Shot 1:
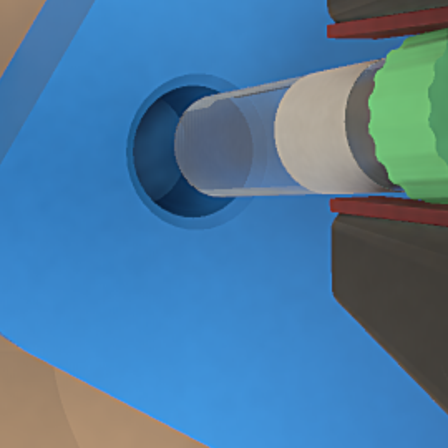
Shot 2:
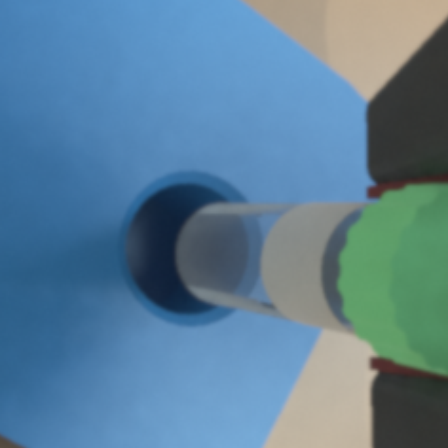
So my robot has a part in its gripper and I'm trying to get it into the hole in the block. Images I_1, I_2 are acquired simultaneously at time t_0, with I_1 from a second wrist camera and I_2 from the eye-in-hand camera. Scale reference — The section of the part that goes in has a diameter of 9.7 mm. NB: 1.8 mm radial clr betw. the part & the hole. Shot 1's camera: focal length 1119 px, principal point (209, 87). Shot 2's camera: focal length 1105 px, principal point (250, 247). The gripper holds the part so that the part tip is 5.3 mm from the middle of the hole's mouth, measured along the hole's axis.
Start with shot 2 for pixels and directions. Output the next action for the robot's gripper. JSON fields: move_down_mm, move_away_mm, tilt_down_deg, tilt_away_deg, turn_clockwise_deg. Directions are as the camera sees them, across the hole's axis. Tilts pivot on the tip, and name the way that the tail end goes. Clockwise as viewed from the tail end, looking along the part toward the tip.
{"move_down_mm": -0.7, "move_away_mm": -0.6, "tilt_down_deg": -4, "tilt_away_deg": 1, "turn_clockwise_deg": 0}
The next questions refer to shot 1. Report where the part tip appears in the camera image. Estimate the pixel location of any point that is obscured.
(216, 146)
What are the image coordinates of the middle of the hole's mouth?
(199, 151)
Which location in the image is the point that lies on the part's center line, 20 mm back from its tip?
(328, 132)
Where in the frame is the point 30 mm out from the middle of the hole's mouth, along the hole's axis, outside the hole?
(365, 159)
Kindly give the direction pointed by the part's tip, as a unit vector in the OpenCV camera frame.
[-0.45, 0.10, 0.89]
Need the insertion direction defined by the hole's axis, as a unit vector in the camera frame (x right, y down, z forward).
[-0.43, 0.03, 0.90]
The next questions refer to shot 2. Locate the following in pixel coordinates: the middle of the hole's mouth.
(193, 248)
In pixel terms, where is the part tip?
(220, 253)
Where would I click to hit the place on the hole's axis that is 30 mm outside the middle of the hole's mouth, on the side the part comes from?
(345, 236)
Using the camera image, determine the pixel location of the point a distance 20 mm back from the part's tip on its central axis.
(318, 264)
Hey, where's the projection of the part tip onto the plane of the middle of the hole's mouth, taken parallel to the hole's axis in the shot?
(199, 254)
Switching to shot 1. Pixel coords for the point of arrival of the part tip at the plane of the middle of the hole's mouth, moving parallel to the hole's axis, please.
(193, 145)
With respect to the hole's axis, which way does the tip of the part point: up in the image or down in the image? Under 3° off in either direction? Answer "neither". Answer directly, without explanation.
down
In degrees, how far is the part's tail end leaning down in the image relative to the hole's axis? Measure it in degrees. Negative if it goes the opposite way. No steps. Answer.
-4
